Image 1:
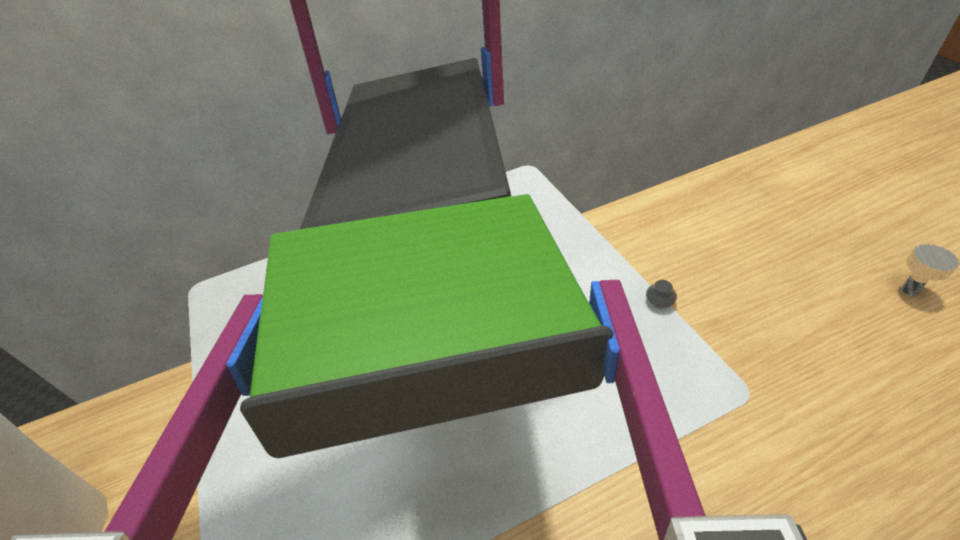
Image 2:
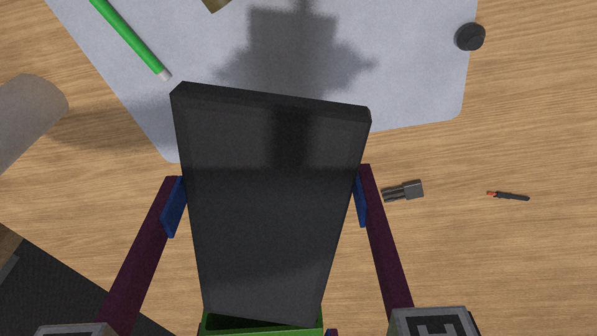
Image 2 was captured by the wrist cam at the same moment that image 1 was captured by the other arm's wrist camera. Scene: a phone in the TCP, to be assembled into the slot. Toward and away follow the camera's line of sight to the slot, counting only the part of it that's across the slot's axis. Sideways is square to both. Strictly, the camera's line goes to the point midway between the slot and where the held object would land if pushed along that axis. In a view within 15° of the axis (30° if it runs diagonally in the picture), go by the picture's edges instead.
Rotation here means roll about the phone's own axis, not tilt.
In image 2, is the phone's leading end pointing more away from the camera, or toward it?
away

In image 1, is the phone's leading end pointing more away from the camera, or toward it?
toward

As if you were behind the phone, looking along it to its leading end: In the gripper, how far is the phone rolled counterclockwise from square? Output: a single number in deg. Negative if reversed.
-7

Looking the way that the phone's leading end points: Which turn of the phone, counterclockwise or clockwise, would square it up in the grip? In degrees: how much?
counterclockwise, 7°
